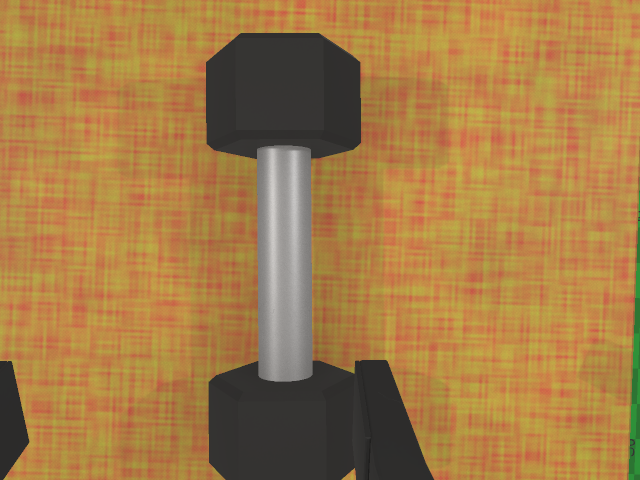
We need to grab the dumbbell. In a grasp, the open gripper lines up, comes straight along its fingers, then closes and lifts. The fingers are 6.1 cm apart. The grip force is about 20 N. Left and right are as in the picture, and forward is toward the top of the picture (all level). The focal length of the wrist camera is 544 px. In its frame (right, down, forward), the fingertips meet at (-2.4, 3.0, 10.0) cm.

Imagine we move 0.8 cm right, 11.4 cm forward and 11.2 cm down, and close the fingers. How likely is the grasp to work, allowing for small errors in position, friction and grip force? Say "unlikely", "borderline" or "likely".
unlikely

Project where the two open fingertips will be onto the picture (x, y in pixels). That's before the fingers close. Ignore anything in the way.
(194, 21) and (351, 23)
